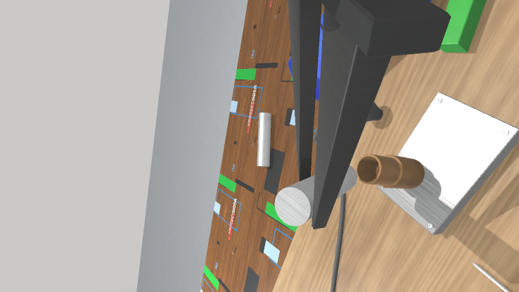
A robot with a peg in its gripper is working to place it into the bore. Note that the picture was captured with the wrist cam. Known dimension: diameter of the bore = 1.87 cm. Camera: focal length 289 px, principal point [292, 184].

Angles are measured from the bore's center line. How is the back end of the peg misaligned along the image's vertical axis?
Tilted down
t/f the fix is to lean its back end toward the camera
false
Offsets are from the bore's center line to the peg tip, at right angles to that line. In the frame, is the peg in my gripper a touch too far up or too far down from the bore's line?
down
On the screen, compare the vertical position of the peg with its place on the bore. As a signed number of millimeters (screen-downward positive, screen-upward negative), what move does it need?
-7 mm
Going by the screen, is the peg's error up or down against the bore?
The error is down on the screen.
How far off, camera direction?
5 mm too far from the camera.
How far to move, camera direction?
5 mm toward the camera.
